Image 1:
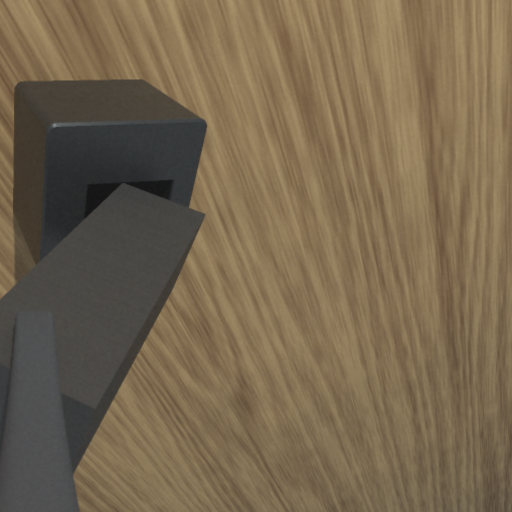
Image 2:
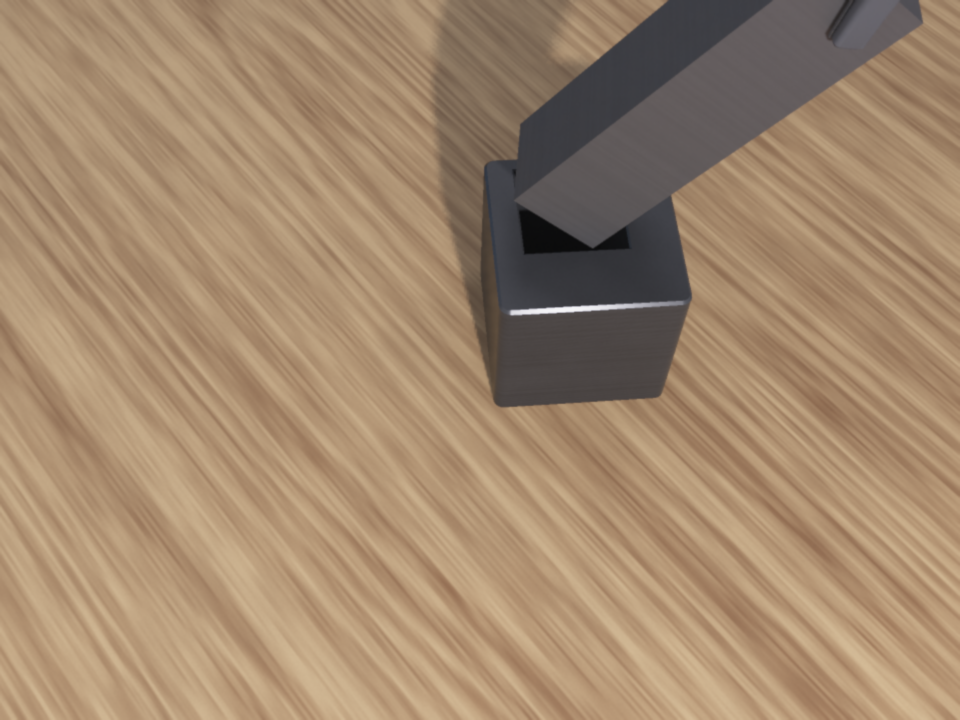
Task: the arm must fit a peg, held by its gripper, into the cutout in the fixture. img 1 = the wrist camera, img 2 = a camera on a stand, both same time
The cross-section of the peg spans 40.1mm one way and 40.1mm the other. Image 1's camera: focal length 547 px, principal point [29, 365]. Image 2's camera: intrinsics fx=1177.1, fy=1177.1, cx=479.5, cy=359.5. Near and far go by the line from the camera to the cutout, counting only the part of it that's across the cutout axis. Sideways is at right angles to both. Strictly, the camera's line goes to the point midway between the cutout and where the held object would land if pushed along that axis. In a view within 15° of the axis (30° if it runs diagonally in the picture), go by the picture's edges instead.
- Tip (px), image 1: [148, 237]
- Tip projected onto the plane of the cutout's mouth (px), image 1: [138, 224]
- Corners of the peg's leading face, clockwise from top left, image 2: [520, 123], [595, 172], [592, 248], [513, 200]
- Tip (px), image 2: [556, 185]
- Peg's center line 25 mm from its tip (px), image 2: [600, 152]
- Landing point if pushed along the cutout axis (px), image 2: [553, 208]
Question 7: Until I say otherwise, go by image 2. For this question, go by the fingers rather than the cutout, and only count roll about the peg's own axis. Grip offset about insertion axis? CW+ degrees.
+11°
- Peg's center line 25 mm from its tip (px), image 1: [133, 257]
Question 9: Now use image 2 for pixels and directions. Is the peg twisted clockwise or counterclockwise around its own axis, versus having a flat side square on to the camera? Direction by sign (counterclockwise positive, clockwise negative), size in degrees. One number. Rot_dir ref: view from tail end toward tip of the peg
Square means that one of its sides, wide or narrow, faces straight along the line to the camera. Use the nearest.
+34
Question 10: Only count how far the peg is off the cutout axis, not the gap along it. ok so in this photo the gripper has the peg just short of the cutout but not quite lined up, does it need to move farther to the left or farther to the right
farther to the right
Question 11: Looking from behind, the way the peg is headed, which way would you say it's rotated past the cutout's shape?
Clockwise.
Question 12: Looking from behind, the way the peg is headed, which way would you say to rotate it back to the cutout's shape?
Counterclockwise.
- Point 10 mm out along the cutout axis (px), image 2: [573, 192]
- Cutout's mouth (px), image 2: [570, 208]
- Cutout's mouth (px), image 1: [124, 225]
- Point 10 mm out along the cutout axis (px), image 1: [131, 234]
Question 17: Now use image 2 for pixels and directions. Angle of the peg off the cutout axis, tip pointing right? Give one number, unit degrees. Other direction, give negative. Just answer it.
-37
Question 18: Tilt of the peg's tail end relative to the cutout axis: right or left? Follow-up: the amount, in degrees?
37° right
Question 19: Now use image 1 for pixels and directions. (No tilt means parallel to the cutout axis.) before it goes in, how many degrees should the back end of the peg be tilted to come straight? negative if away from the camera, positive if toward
-29°
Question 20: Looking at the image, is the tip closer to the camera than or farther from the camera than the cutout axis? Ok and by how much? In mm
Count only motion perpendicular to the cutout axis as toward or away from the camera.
4.8 mm farther
